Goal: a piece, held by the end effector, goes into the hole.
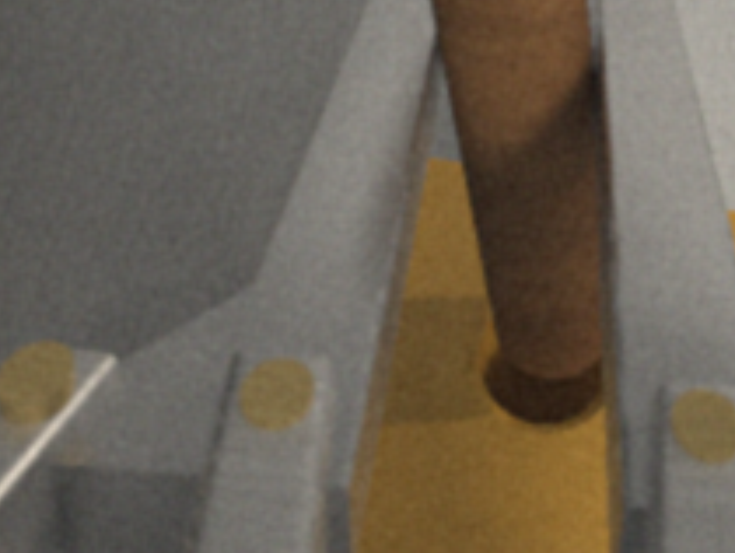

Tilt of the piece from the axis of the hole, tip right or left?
right

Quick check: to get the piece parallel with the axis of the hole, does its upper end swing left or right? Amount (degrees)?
right, 7.7°
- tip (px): (553, 315)
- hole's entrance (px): (543, 349)
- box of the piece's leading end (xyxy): [493, 257, 614, 378]
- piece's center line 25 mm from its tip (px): (537, 194)
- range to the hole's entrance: 16.1 cm
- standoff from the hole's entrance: 8 mm
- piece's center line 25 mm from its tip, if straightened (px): (565, 193)
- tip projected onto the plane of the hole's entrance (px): (550, 349)
